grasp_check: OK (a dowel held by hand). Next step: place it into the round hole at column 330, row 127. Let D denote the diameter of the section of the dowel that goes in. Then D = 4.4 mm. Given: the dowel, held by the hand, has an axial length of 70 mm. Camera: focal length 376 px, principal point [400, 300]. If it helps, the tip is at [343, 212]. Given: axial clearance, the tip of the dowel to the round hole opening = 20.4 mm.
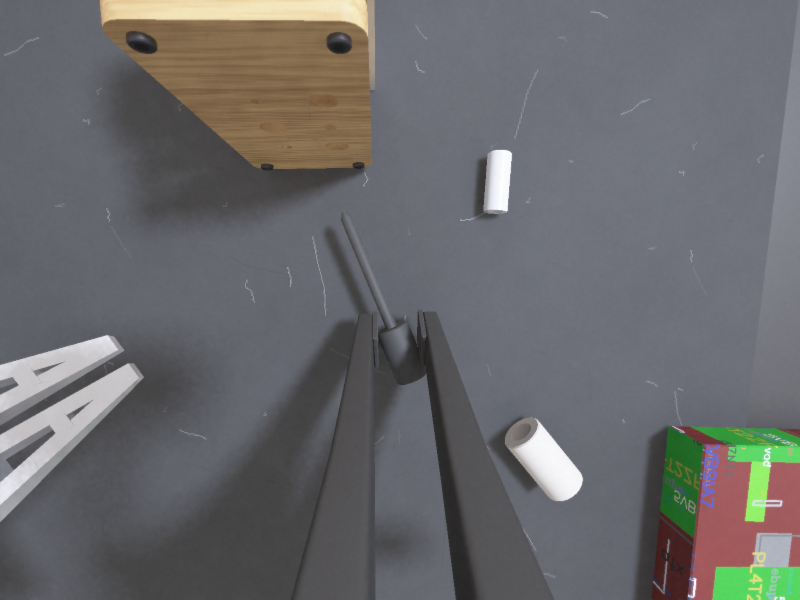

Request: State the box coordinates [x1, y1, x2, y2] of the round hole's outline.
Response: [322, 124, 338, 130]
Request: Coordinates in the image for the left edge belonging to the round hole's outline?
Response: [322, 127]
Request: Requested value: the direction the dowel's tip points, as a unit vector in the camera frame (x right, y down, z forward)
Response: [-0.38, -0.92, -0.09]
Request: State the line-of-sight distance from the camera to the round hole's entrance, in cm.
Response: 12.6 cm
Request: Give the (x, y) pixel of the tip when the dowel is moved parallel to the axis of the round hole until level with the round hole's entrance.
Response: [341, 157]
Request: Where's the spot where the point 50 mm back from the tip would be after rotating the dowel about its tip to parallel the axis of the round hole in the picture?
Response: [349, 341]
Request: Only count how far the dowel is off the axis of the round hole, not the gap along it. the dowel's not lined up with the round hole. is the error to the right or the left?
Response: to the right
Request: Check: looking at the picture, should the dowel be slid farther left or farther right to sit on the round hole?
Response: Farther left
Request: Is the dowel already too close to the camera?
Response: No
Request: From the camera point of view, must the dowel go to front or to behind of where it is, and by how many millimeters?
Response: To front, 29.6 mm
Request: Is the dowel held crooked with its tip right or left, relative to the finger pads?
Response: Left
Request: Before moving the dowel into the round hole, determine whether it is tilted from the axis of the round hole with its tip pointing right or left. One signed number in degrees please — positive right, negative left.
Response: -20
